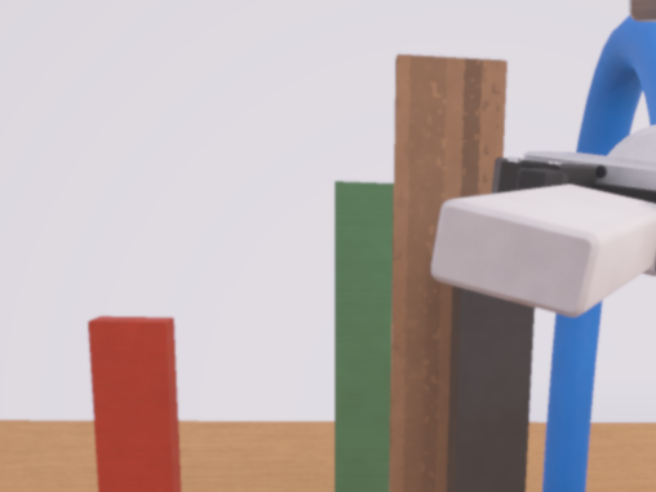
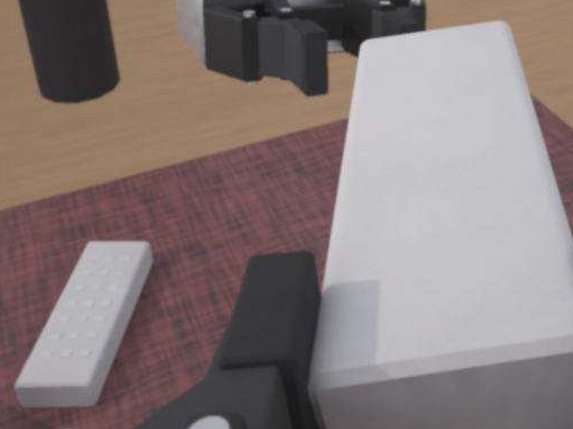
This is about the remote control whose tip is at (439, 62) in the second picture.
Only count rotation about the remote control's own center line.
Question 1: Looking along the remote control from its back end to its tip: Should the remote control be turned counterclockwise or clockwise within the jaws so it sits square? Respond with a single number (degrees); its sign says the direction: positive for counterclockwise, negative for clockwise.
-4.7
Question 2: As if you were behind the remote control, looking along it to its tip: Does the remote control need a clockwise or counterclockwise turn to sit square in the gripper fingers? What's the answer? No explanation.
Clockwise
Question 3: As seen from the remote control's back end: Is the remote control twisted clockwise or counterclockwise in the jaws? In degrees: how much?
Counterclockwise, 4.7°
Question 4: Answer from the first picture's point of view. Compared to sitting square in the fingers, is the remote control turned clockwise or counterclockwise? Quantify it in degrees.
Clockwise, 4.7°
